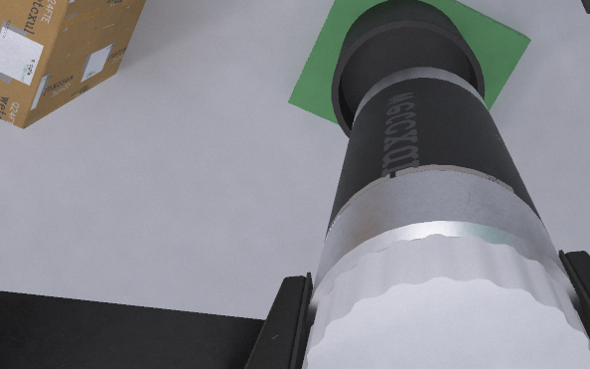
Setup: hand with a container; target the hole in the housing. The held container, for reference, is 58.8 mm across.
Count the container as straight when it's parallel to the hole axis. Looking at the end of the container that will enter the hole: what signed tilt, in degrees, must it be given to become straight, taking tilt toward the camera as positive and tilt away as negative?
2°
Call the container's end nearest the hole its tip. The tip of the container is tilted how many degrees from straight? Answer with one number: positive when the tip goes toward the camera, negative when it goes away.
-2°
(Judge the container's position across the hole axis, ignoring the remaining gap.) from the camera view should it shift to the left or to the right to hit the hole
to the left
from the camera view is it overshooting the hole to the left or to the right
to the right
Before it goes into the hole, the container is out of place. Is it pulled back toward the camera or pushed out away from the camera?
Pushed out
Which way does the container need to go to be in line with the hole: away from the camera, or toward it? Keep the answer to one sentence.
It needs to go toward the camera.
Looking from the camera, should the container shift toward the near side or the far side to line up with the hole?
Near side
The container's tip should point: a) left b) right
a
